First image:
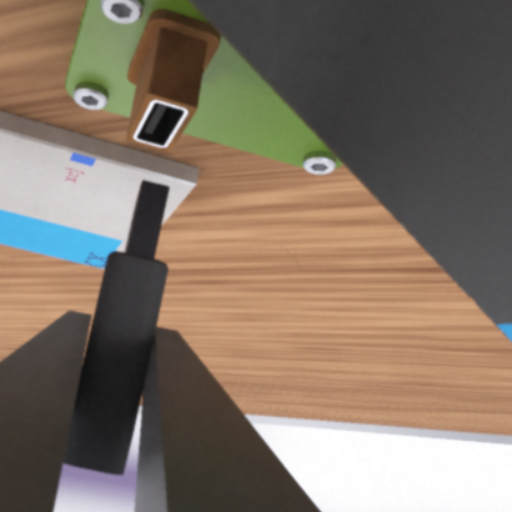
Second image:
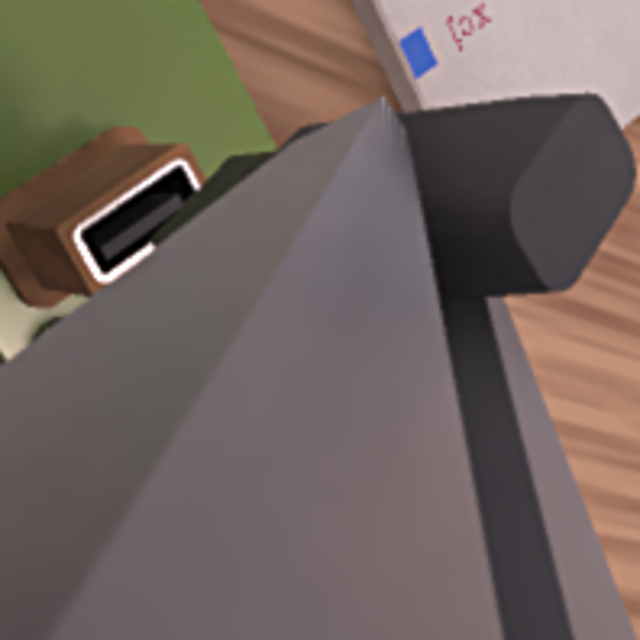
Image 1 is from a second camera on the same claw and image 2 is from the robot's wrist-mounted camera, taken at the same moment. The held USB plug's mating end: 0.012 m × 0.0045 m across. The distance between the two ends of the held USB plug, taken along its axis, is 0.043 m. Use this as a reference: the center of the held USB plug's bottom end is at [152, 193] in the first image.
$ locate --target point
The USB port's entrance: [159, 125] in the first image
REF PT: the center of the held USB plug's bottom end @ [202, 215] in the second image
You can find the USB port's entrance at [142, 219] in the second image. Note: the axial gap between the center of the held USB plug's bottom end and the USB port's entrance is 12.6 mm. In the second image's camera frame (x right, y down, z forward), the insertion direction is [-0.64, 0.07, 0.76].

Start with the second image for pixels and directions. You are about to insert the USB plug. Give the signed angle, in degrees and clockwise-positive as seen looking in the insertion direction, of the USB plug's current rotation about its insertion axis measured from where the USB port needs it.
-8°

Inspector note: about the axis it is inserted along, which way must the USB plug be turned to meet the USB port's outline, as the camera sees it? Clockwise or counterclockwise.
clockwise

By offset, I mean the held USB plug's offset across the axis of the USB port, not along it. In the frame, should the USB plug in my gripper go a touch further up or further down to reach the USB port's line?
down

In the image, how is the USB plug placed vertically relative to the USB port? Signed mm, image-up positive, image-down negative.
+0.8 mm

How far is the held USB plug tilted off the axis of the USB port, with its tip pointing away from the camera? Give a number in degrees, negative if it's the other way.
-8

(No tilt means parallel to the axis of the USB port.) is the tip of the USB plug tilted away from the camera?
no

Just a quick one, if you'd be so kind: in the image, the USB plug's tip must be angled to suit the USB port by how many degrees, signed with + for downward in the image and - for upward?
-5°
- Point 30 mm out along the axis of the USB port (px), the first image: [129, 292]
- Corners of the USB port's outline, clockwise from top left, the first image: [154, 101], [186, 110], [164, 146], [135, 138]
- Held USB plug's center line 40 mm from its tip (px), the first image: [96, 442]
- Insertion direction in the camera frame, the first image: [0.15, -0.93, 0.35]
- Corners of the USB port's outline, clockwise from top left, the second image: [76, 233], [180, 161], [204, 205], [102, 279]
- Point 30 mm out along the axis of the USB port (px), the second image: [309, 231]
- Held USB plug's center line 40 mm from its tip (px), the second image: [540, 192]
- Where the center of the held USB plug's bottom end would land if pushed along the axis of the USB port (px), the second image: [140, 211]
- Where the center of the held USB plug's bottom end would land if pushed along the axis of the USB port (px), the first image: [163, 127]
